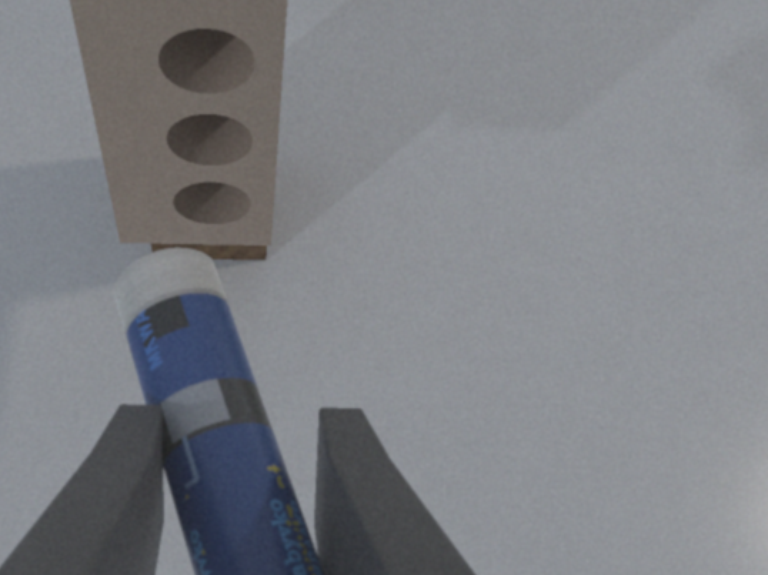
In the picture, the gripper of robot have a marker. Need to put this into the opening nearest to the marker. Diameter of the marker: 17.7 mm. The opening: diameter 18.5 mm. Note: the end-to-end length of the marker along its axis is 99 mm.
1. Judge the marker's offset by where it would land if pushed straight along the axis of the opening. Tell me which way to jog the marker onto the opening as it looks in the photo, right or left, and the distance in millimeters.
Right, 5.9 millimeters
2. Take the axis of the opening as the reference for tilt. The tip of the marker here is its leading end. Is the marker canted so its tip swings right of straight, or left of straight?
Left
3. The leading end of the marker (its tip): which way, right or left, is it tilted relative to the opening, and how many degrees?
Left, 18°
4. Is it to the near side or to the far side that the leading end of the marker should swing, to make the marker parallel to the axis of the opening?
Near side
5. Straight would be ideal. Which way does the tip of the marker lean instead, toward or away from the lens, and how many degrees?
Away from the lens, 6°
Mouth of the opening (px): [206, 62]
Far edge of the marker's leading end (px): [164, 301]
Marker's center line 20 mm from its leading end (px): [195, 376]
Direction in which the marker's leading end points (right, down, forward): [-0.30, -0.82, 0.49]
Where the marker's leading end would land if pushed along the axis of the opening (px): [175, 61]
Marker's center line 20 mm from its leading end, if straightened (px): [157, 385]
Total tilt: 19°
